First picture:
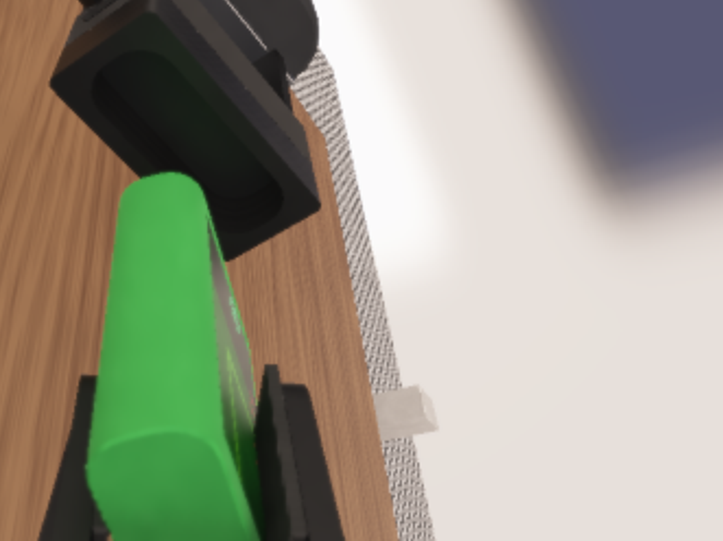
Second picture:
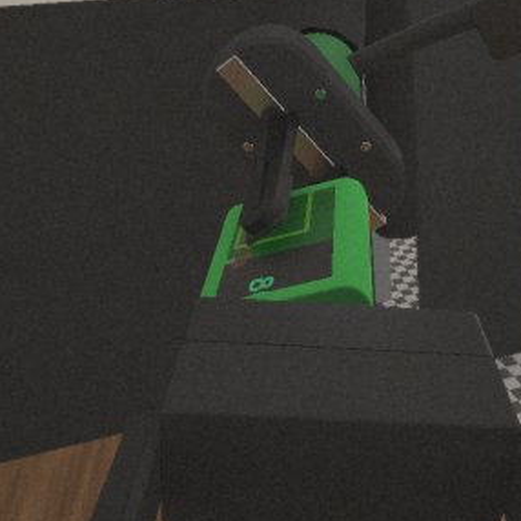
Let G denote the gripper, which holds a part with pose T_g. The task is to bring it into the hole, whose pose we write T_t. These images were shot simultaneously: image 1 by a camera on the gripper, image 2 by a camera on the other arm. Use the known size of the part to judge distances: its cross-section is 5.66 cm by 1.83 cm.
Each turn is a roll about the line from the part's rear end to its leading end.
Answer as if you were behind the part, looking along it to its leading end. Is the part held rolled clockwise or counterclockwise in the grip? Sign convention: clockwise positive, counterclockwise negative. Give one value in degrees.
-20.6
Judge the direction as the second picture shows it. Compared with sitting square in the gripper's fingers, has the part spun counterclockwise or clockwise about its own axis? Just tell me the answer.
clockwise
